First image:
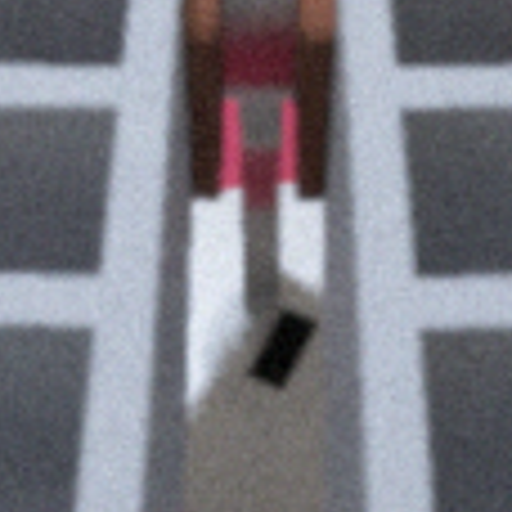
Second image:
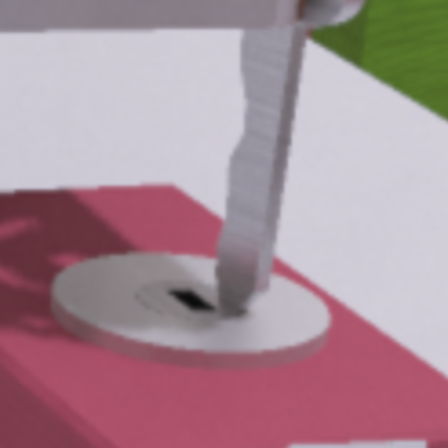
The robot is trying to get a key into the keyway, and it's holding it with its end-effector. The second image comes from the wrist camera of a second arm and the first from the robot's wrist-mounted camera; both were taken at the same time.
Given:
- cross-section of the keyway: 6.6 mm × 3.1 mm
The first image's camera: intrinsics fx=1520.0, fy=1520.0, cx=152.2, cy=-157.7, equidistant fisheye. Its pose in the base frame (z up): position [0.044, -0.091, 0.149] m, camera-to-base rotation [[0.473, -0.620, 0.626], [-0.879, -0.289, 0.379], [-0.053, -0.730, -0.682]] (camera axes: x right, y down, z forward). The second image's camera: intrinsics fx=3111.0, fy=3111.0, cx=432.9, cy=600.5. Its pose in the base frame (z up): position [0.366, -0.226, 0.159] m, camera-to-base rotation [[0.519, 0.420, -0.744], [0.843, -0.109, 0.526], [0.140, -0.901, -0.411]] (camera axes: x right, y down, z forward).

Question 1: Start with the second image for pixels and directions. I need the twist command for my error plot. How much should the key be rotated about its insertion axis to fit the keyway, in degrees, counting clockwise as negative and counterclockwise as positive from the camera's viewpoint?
-25°

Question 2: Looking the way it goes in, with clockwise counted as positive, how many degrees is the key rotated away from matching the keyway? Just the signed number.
-25

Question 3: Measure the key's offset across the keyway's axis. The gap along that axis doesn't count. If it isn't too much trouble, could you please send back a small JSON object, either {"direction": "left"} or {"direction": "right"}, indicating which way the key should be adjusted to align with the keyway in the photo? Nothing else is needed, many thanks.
{"direction": "left"}

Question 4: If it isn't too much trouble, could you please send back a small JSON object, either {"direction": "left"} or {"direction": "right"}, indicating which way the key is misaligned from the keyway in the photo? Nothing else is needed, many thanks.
{"direction": "right"}

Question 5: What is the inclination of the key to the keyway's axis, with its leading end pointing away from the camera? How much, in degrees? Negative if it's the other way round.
1

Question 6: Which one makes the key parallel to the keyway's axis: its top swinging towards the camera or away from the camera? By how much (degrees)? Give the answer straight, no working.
1° away

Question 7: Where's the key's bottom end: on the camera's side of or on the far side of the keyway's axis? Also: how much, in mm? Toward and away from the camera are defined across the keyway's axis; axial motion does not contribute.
1.1 mm to the camera's side

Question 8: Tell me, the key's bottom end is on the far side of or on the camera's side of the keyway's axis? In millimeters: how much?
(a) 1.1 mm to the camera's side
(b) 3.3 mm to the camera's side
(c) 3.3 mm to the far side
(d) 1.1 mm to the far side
a

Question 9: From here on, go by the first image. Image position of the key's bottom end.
(261,296)

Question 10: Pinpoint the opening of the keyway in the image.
(283,348)

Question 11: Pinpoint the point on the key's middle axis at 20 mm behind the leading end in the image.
(261,137)

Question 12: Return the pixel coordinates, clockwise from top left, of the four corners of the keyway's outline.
(283,306), (321,321), (282,392), (244,376)

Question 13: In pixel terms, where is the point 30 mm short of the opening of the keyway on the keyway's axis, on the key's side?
(290,106)

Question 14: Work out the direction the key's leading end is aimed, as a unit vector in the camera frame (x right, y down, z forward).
[0.06, 0.75, 0.66]

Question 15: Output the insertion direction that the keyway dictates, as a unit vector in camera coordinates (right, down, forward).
[0.05, 0.73, 0.68]

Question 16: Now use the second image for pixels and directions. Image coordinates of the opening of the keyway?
(191,300)

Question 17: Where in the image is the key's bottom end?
(234,308)

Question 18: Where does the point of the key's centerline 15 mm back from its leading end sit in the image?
(253,173)

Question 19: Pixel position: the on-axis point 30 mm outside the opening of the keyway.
(223,25)

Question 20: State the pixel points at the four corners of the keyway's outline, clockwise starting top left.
(164,290), (190,289), (219,310), (193,312)

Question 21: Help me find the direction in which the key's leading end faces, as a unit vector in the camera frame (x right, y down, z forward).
[-0.16, 0.89, 0.42]

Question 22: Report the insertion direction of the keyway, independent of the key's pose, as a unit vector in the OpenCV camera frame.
[-0.14, 0.90, 0.41]

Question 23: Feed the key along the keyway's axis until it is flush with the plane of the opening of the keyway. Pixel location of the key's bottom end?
(234,309)

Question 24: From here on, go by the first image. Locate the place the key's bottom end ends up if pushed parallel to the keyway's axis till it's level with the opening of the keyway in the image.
(261,297)
